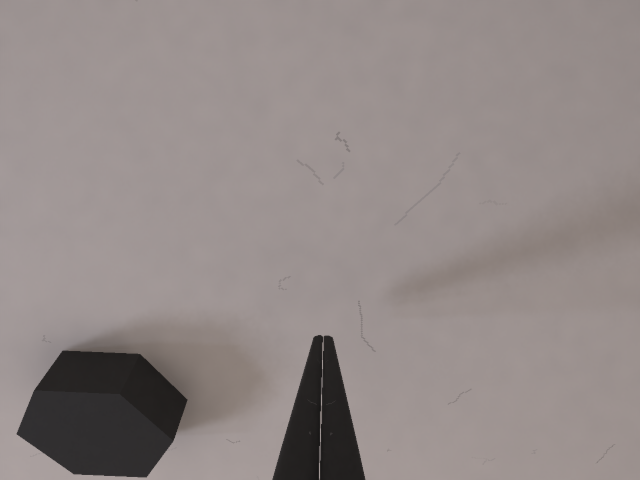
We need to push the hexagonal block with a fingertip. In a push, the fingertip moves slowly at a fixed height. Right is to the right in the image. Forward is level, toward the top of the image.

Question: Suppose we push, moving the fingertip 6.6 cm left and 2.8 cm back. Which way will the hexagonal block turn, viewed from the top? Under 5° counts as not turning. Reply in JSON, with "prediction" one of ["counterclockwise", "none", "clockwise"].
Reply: {"prediction": "counterclockwise"}

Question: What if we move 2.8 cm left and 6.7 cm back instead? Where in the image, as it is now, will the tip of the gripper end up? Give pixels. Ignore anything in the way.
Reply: [242, 477]

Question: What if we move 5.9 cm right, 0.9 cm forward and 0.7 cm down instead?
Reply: [540, 302]

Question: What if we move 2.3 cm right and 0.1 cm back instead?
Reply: [408, 345]
